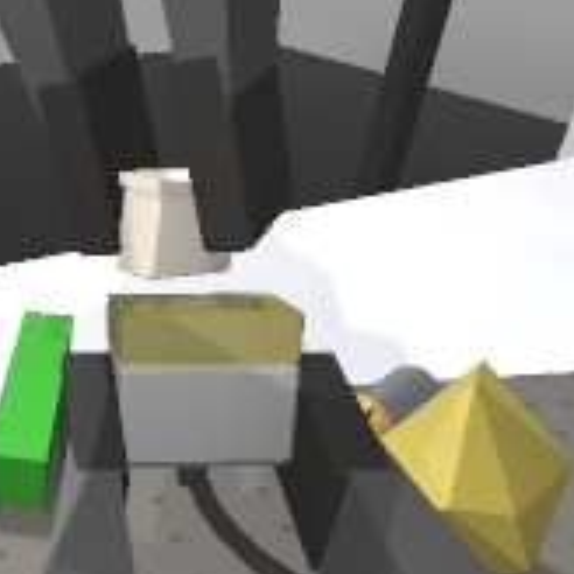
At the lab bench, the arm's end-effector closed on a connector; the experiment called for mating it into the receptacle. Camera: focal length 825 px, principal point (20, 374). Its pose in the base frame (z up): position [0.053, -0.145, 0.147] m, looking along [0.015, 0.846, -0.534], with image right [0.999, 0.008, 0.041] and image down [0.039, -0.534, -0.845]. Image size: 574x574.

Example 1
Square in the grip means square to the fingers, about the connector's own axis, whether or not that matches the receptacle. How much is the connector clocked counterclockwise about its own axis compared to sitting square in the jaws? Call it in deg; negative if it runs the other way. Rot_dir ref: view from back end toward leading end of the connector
-20
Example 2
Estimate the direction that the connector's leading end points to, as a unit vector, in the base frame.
[-0.03, -0.19, -0.98]
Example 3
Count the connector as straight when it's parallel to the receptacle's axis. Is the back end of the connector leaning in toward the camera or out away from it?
toward
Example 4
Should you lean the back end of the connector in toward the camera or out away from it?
away
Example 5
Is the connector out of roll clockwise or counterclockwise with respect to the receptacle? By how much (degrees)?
32° counterclockwise
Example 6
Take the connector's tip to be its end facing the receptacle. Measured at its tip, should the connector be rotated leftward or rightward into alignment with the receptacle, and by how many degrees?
Rightward, 5°
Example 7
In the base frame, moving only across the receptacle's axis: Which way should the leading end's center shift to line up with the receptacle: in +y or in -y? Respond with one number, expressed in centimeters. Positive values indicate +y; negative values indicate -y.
-0.73
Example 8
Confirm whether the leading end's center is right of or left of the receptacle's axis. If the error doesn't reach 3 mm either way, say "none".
Left
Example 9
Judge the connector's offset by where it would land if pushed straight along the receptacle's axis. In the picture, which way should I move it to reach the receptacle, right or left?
right
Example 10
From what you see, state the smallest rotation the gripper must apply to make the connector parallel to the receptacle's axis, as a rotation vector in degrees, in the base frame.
[-5, -4, 1]
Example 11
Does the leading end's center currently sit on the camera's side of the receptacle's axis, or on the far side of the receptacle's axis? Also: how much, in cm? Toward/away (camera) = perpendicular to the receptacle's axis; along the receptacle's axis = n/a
Hard to tell from this view: probably between 0.50 cm to the far side and 1.70 cm to the far side. A closer look or another angle would help.
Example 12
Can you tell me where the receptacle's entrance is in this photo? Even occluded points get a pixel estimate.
(200, 304)
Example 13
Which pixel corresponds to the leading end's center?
(173, 269)
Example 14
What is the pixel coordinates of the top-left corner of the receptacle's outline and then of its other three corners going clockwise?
(136, 299), (251, 297), (269, 309), (146, 310)
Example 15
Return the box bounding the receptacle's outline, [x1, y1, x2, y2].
[136, 297, 269, 310]
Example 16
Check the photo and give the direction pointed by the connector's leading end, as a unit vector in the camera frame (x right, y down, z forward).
[-0.07, 0.93, 0.36]
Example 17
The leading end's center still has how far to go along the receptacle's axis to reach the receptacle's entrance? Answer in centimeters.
0.42 cm
